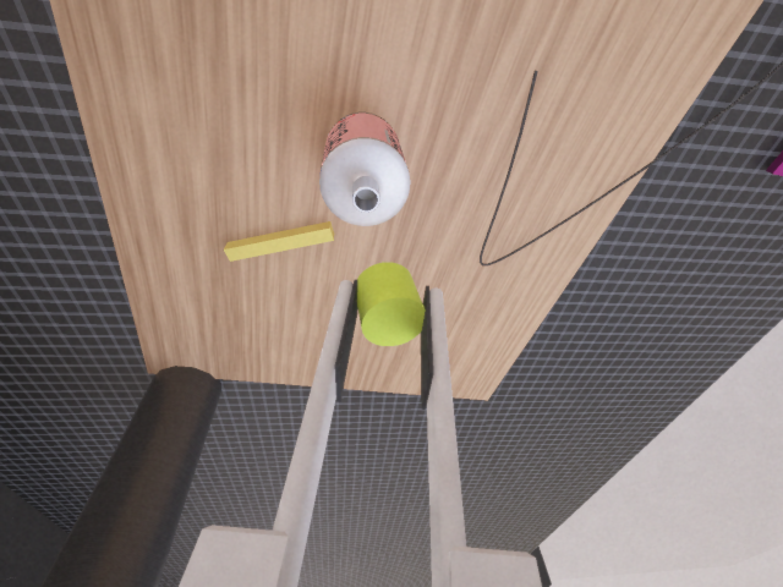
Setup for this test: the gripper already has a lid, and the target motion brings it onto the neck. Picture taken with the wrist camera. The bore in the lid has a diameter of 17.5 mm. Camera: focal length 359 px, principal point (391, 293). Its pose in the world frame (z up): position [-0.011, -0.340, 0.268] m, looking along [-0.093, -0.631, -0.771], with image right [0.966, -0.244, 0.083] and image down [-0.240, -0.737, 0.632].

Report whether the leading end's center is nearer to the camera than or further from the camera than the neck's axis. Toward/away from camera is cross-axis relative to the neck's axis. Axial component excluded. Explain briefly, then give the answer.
Leading end at (383, 286), neck at (366, 200)
Gap along the axis ≈ 83.3 mm
Pushed straight on, it lands at (373, 192)
Its miss has a component of 6.7 px nearer to the camera
Scale that way ≈ 1.71 px/mm
Offset = 6.7 / 1.71 = 3.9 mm
=> nearer

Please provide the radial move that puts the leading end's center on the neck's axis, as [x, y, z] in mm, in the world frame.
[-5.2, -2.9, 0.0]

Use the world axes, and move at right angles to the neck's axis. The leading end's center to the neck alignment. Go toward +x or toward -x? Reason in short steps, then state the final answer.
Move to the right ≈ -4.5 mm, along [0.98, -0.20, 0.00]
Move further from the camera ≈ 3.9 mm, along [-0.20, -0.98, 0.00]
x: -4.5 × 0.98 + 3.9 × -0.2 = -5.2 mm
=> -x

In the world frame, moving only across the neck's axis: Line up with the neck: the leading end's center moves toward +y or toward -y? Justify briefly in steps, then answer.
Move to the right ≈ -4.5 mm, along [0.98, -0.20, 0.00]
Move further from the camera ≈ 3.9 mm, along [-0.20, -0.98, 0.00]
y: -4.5 × -0.2 + 3.9 × -0.98 = -2.9 mm
=> -y

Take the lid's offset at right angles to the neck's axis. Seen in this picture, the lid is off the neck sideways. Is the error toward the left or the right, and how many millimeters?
Toward the right, 4.5 mm

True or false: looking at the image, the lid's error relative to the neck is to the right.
True

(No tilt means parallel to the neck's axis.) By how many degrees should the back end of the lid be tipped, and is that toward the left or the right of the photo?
6°, toward the left.

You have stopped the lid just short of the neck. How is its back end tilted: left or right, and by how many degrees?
Right, 6°

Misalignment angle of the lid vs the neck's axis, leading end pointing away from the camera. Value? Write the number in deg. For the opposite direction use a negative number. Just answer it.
-1
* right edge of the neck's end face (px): (380, 199)
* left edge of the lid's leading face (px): (354, 290)
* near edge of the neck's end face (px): (365, 186)
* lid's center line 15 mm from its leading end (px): (391, 313)
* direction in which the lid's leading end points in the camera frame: [-0.19, -0.63, 0.76]
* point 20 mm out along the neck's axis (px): (367, 216)
